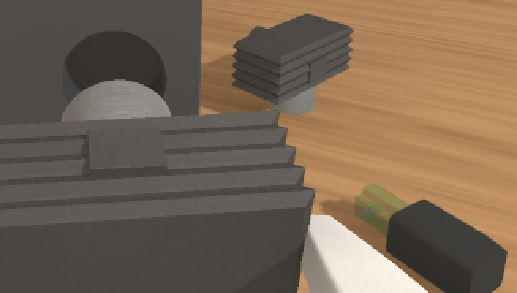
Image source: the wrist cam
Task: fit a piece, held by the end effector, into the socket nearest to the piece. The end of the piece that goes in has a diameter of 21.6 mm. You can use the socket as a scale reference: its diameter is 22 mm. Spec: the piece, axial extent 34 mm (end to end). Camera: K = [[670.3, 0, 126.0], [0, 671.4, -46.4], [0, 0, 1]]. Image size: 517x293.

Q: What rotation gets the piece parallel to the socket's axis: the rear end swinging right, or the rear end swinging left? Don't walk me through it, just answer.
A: Left
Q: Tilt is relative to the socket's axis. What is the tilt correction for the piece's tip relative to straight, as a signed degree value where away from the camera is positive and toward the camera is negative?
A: +11°
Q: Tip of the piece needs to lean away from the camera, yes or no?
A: Yes
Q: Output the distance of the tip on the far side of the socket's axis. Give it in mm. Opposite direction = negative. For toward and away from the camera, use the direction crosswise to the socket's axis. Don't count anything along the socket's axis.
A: 4.0
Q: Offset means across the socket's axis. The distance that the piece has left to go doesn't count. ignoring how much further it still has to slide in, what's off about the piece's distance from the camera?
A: it's too far
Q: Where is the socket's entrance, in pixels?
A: (113, 79)
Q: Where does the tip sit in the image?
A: (115, 123)
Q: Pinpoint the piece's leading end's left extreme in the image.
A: (62, 123)
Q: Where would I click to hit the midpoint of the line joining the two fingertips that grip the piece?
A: (126, 231)
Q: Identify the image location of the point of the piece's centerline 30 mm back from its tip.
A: (130, 252)
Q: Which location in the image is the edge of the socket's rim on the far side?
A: (110, 127)
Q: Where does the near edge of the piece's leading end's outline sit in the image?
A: (120, 80)
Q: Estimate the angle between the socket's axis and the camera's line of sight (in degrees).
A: 26 degrees
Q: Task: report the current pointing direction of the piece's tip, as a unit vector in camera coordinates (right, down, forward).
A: [-0.09, -0.44, 0.89]
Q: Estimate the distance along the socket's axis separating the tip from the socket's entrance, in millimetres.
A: 10.6 mm
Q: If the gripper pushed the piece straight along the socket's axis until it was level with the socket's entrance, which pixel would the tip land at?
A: (117, 97)
